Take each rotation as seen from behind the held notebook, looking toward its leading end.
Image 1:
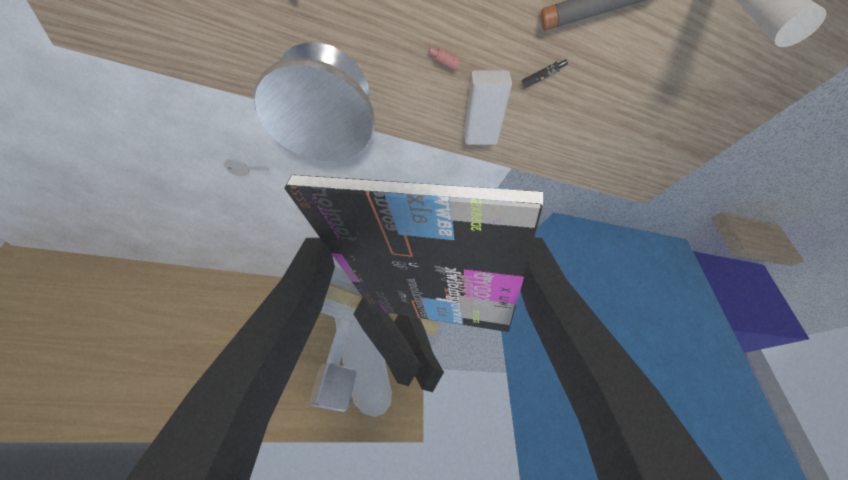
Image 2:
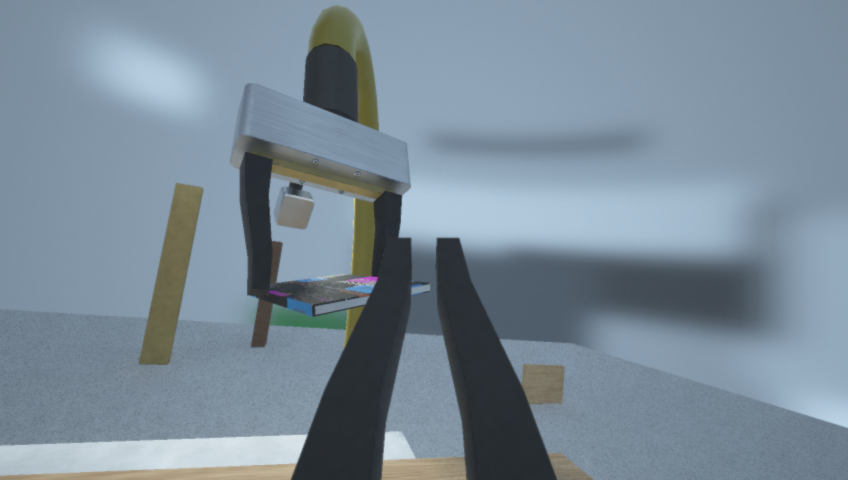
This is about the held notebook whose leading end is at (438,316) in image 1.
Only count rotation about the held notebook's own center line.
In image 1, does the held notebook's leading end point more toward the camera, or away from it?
Away

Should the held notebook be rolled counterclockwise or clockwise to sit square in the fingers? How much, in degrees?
12° counterclockwise
